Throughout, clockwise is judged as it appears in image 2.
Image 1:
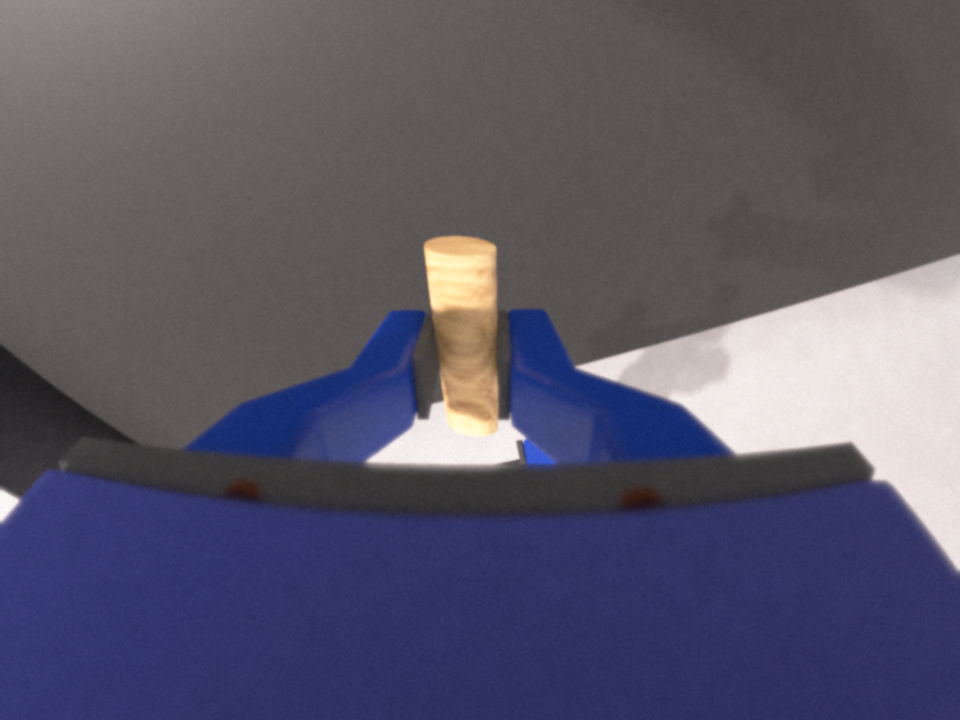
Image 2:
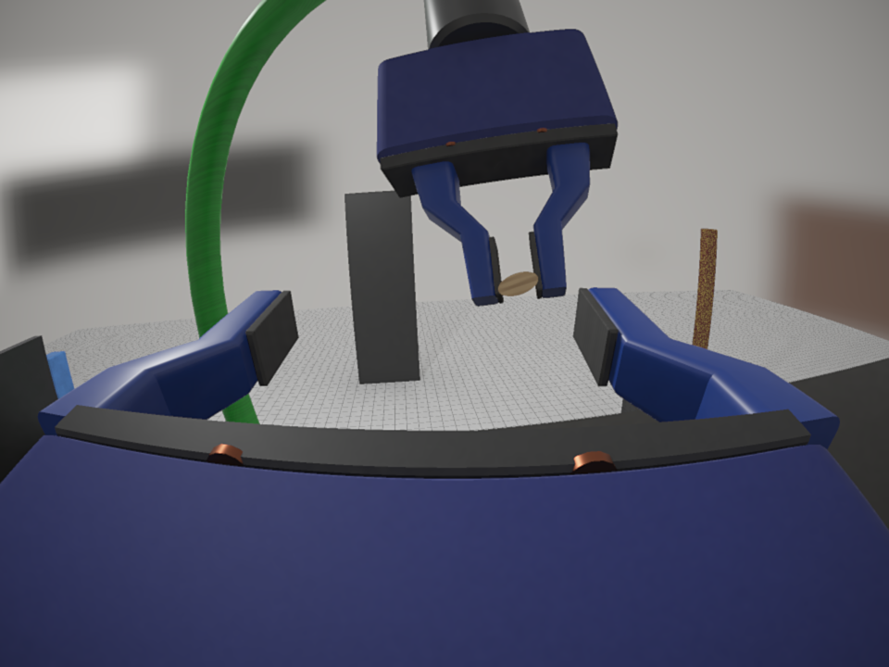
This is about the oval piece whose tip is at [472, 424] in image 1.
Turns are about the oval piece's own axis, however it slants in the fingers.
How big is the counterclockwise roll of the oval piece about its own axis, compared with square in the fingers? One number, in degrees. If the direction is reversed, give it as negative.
13
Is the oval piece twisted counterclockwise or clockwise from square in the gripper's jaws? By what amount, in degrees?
Counterclockwise, 13°
